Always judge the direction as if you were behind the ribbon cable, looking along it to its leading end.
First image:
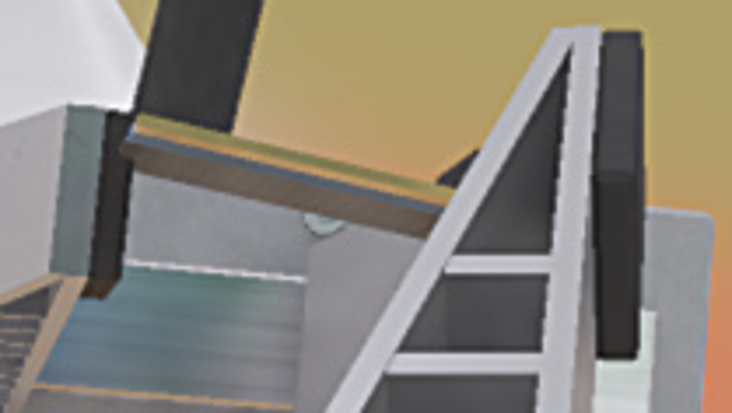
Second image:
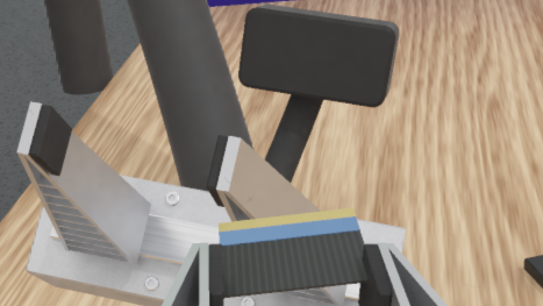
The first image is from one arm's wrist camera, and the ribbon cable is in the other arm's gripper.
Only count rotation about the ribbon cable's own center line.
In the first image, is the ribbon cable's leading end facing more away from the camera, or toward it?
toward
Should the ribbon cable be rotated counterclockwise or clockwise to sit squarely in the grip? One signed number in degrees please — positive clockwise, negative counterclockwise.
7
